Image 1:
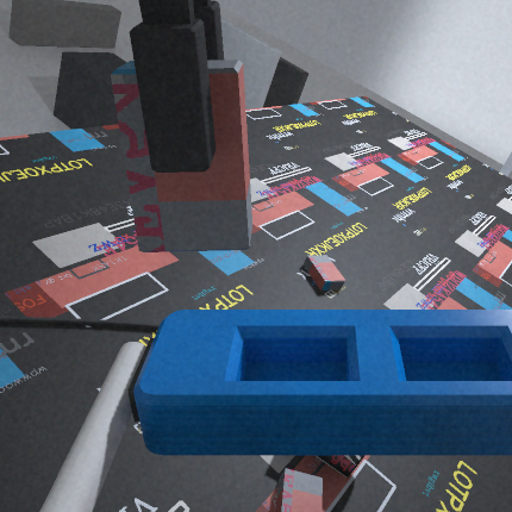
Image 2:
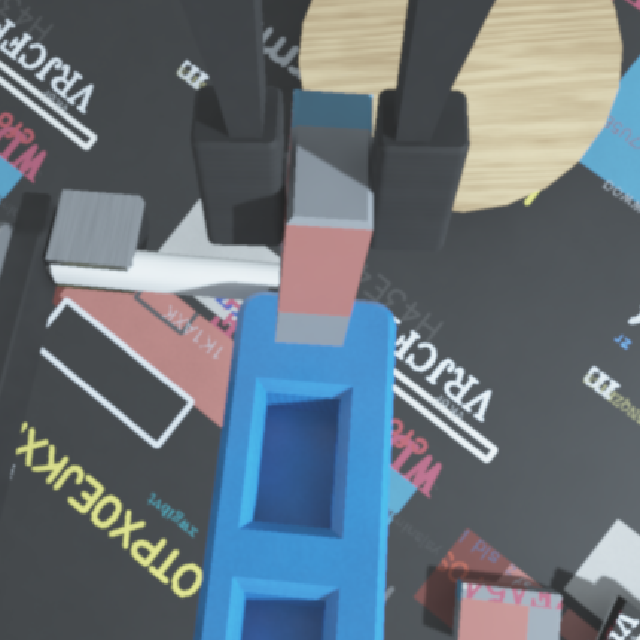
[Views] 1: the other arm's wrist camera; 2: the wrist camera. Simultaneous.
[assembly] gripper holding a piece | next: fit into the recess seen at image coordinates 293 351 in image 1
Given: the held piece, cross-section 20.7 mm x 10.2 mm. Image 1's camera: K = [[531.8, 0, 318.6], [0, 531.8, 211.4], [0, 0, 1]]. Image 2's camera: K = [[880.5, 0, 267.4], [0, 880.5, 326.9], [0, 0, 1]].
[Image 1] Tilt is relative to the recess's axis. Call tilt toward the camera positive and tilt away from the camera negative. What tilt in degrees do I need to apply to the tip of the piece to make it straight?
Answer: -2°
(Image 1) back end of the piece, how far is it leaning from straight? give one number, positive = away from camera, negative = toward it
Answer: +2°
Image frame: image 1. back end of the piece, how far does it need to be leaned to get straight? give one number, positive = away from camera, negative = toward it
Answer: -2°
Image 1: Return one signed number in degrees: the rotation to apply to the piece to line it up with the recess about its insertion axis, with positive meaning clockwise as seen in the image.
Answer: 3
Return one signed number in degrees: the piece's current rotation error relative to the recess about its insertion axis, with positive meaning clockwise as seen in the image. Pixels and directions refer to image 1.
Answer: -3
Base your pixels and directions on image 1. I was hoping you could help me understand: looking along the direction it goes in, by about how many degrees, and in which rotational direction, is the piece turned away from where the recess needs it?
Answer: 3° counterclockwise
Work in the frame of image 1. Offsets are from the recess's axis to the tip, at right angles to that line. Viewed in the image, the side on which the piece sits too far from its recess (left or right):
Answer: Left
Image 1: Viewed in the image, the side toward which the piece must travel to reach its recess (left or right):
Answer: Right
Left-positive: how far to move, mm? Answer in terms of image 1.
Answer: -18.0 mm
